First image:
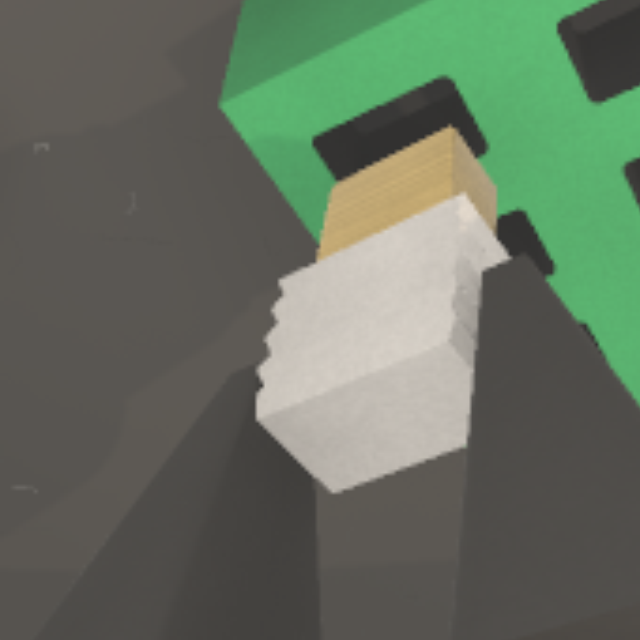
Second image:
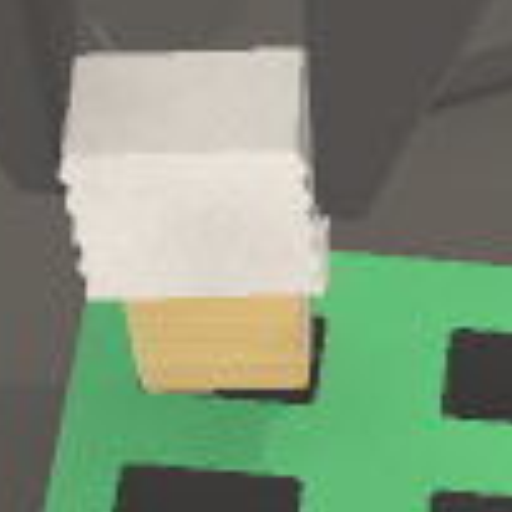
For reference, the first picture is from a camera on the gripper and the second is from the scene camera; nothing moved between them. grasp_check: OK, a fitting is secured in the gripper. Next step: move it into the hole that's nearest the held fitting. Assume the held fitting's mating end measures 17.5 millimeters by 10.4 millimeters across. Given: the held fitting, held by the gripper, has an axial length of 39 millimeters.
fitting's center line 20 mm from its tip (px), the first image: [401, 294]
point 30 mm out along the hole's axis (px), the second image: [223, 168]
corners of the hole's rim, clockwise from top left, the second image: [151, 300], [328, 316], [315, 406], [134, 390]
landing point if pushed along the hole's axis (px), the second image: [229, 377]
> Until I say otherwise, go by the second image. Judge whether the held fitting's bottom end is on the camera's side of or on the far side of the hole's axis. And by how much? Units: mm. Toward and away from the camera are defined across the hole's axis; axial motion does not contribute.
3.2 mm to the camera's side
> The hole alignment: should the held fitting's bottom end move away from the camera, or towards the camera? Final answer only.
away
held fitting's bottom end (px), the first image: [414, 185]
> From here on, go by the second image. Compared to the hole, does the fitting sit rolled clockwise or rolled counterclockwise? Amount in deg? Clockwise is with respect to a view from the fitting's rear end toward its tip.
5° counterclockwise
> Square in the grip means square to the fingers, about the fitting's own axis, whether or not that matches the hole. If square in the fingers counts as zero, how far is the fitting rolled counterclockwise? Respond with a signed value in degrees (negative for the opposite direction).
5
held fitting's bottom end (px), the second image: [228, 351]
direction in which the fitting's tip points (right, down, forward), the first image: [0.07, -0.72, 0.69]
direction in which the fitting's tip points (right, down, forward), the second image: [0.04, 0.63, 0.78]
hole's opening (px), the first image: [400, 145]
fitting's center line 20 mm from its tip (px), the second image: [206, 228]
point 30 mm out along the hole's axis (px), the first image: [398, 302]
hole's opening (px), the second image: [232, 352]
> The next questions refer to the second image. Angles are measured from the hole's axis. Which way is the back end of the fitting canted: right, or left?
It's canted left.
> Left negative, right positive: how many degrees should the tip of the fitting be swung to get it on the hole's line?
-5°
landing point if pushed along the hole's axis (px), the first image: [414, 165]
